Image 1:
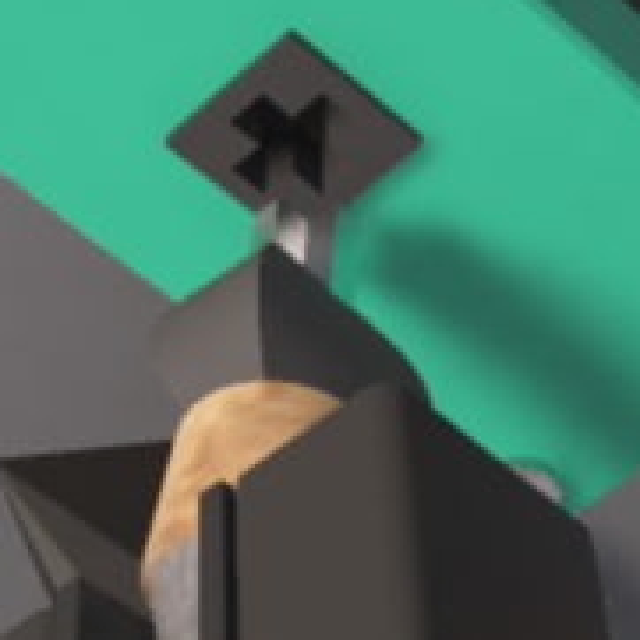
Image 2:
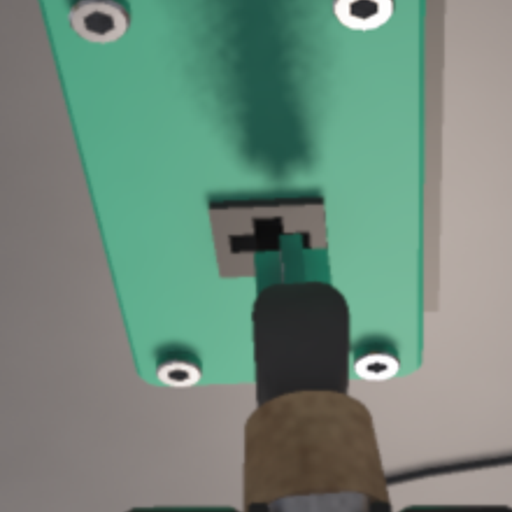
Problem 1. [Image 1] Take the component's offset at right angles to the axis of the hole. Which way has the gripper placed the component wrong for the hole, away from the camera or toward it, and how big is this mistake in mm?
Away from the camera, 4 mm.
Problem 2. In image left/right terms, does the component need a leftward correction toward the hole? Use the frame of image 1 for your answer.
Yes
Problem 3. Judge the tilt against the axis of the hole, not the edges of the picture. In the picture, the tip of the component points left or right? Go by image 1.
right
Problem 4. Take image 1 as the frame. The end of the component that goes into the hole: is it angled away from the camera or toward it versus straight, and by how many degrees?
Toward the camera, 2.6°
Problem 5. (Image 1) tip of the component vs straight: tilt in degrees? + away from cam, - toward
-2.6°
